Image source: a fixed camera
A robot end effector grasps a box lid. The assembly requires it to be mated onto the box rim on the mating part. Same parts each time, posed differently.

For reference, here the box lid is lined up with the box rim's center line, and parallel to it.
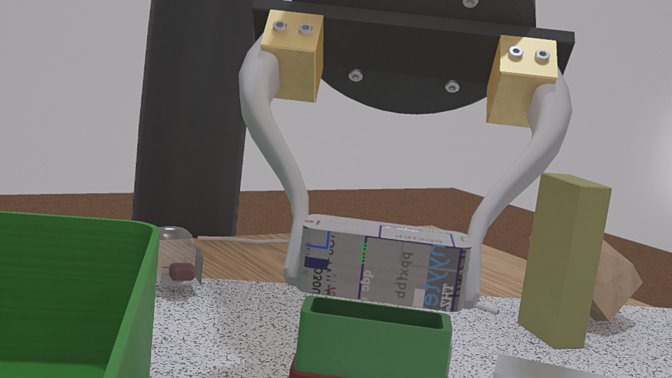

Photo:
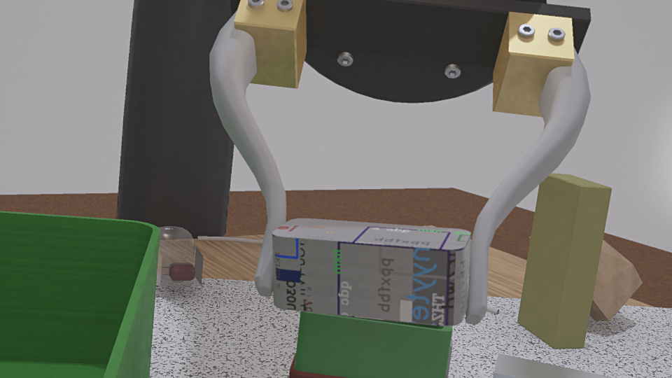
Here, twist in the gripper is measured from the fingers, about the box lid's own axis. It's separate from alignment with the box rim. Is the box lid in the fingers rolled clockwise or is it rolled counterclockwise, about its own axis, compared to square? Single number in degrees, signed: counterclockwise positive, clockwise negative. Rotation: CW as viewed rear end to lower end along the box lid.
-11
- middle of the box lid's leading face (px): x=370, y=304
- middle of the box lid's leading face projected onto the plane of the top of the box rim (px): x=365, y=349
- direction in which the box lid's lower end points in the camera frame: [0.00, 0.98, 0.20]

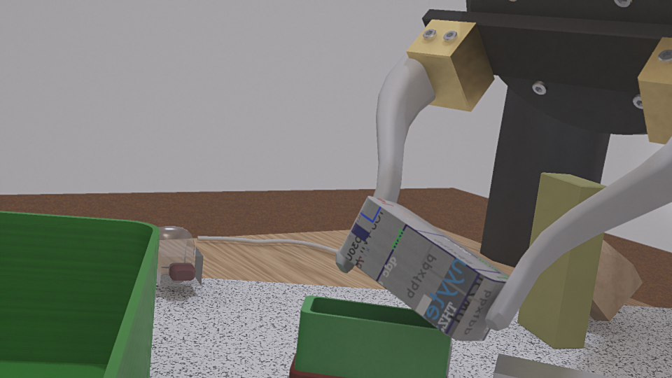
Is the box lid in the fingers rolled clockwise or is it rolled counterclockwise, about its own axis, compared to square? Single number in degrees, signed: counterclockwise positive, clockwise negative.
+2
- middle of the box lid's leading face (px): x=409, y=294
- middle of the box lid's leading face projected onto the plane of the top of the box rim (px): x=405, y=320
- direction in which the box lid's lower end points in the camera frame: [-0.44, 0.88, 0.17]

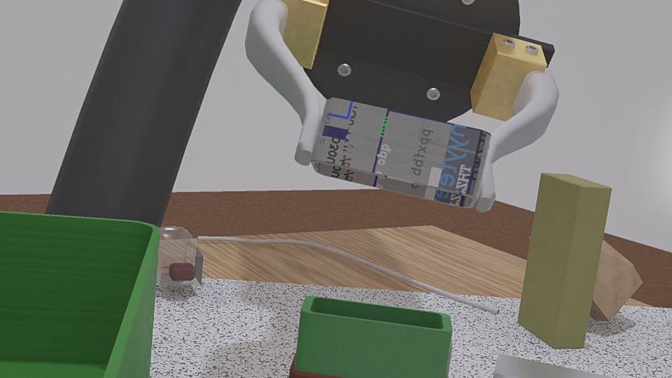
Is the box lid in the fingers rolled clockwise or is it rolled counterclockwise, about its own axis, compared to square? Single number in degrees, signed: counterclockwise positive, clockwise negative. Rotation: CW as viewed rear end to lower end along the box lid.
-10
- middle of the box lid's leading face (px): x=392, y=185
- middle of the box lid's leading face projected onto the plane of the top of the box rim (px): x=376, y=312
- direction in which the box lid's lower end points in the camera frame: [-0.24, 0.96, -0.17]

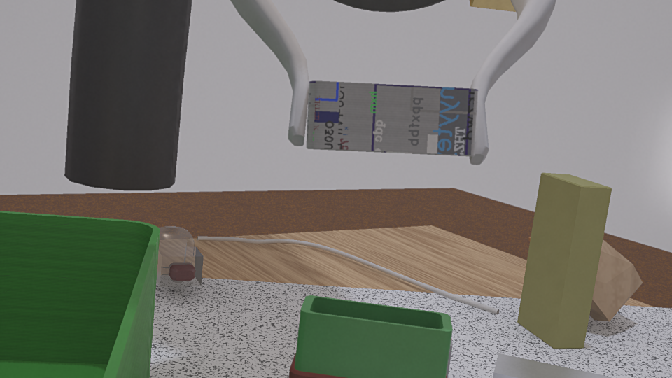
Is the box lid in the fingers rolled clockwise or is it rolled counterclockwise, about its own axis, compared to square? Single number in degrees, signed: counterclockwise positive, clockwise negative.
0
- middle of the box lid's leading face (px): x=388, y=152
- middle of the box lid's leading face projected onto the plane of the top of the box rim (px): x=369, y=306
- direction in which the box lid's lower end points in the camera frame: [-0.05, 1.00, 0.06]

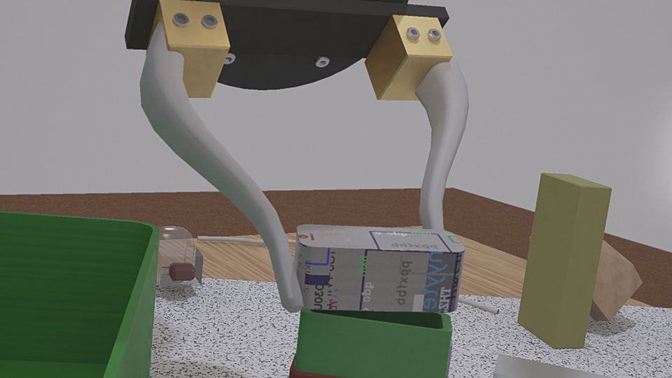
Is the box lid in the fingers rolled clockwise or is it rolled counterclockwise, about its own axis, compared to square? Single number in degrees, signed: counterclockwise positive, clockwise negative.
-19
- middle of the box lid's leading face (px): x=373, y=297
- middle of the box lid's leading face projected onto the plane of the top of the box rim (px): x=372, y=309
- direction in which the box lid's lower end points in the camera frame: [-0.08, 0.96, 0.26]

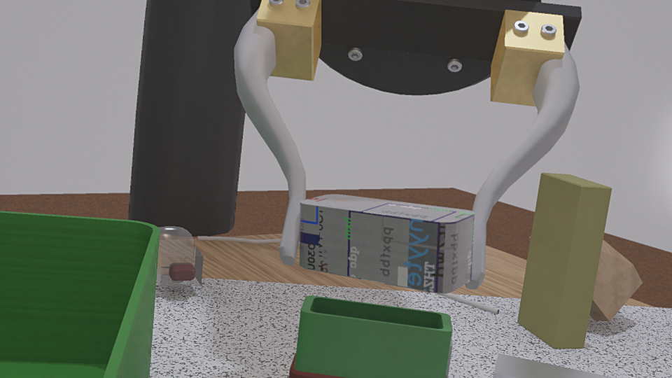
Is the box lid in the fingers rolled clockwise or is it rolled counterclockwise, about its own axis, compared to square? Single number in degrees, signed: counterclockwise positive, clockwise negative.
-27
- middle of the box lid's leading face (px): x=383, y=272
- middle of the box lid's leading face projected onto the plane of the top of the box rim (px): x=377, y=321
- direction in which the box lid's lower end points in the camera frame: [-0.02, 0.99, 0.16]

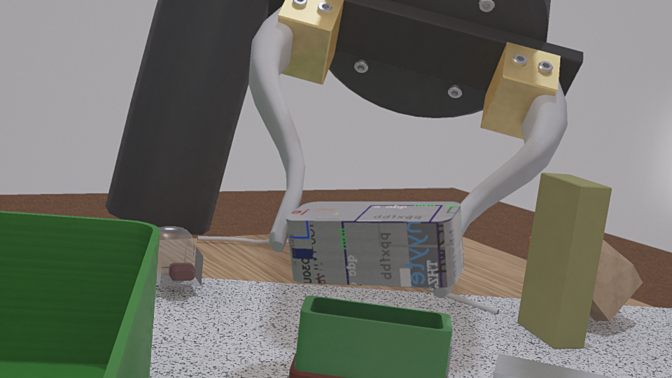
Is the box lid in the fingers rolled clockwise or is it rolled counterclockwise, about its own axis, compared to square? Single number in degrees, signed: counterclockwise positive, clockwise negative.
-13
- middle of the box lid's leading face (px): x=377, y=273
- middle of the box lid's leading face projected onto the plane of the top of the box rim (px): x=372, y=315
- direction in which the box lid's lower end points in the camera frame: [0.09, 0.97, 0.23]
